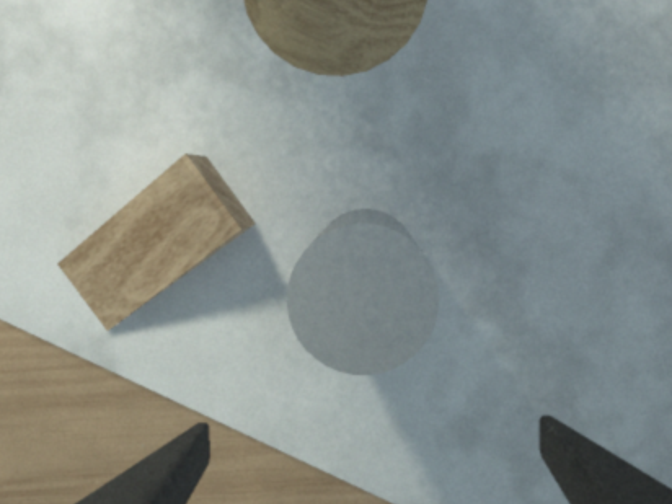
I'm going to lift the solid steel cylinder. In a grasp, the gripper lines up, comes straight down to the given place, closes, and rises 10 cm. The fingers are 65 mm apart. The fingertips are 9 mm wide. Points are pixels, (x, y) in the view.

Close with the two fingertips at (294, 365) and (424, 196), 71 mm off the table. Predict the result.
It's held firmly, and lifts cleanly.
